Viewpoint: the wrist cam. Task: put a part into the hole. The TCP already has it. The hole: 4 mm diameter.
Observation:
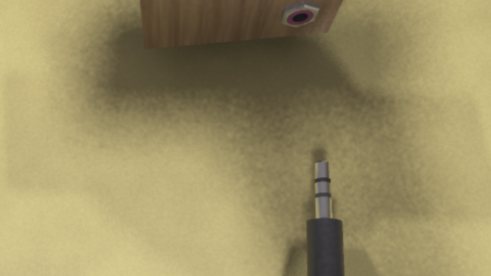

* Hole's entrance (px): (300, 17)
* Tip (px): (322, 162)
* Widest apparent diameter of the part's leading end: 11 px
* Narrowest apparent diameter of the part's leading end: 3 px
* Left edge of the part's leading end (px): (316, 162)
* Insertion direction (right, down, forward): [-0.07, -0.95, 0.29]
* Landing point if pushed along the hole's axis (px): (297, 18)
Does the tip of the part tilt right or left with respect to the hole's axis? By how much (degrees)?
Right, 7.2°
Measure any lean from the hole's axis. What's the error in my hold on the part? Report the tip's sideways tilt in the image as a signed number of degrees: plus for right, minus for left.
7.2°
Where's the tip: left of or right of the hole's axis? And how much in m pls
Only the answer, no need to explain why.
Left, 0.0007 m
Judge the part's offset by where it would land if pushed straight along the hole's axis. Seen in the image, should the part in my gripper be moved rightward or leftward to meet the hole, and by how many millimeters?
Rightward, 0.7 mm
